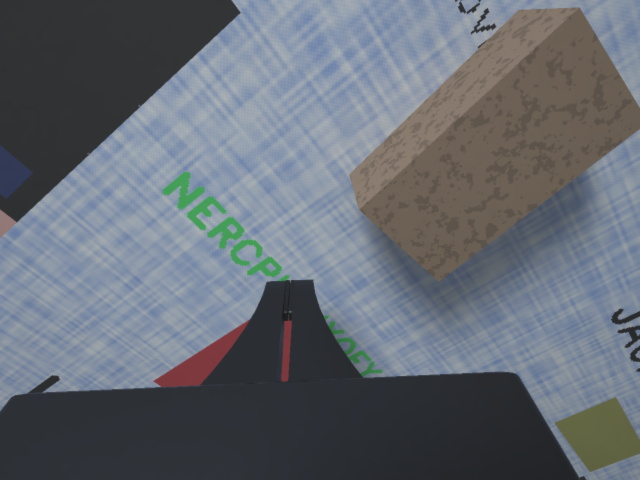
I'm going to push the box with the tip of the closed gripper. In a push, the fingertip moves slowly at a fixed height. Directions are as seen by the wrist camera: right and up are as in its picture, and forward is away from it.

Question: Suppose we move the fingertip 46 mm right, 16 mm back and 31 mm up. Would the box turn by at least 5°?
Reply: No
